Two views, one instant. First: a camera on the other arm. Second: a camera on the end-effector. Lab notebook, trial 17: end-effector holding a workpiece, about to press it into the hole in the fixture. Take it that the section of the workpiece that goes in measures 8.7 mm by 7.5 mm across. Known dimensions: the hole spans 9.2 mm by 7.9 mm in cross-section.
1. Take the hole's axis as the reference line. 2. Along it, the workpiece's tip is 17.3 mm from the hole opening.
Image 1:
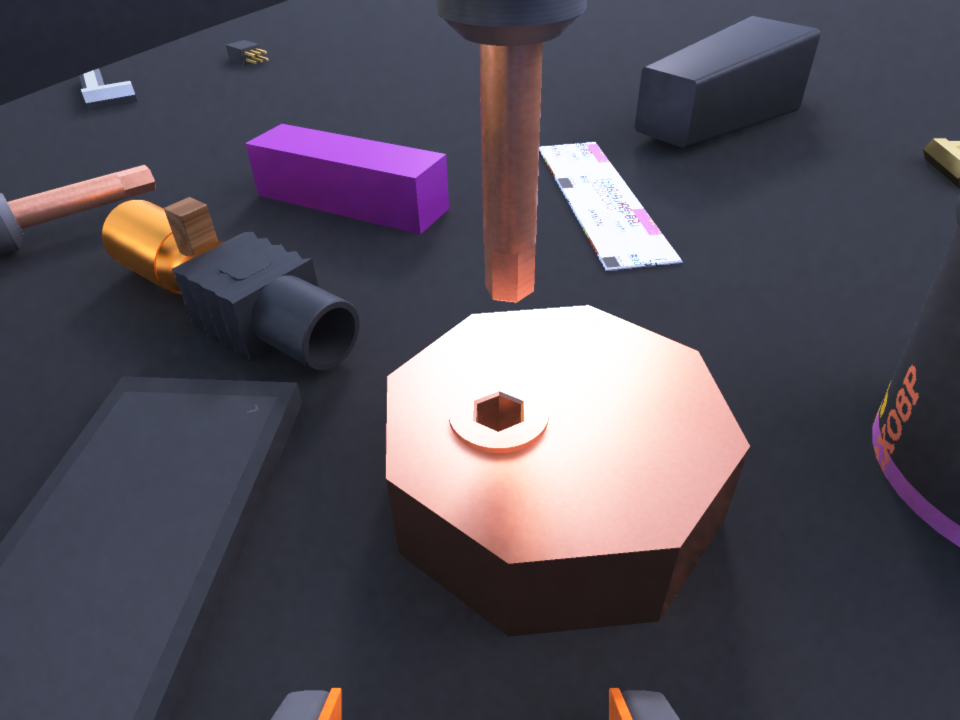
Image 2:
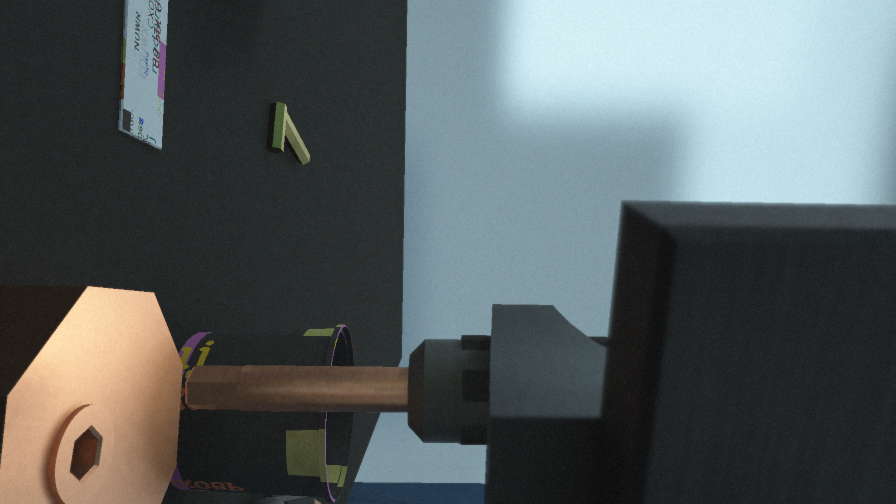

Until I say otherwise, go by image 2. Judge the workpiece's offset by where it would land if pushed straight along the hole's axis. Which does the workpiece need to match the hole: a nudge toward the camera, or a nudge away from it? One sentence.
It needs a nudge toward the camera.

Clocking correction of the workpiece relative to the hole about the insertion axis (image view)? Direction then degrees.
CW 18.4 deg

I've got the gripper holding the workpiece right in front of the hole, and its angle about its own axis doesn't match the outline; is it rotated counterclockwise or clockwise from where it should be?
It's rotated 18.4° counterclockwise from where it should be.

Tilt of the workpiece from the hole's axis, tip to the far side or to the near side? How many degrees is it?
0.0°

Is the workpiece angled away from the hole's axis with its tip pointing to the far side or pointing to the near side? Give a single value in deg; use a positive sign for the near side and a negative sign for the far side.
0.0
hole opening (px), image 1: (498, 410)
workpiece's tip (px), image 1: (509, 290)
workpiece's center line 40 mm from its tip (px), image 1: (510, 47)
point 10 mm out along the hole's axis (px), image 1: (498, 368)
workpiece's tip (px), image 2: (192, 387)
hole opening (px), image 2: (87, 454)
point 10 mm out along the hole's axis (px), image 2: (141, 454)
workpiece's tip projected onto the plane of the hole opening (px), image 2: (103, 386)
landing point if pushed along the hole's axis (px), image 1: (509, 365)
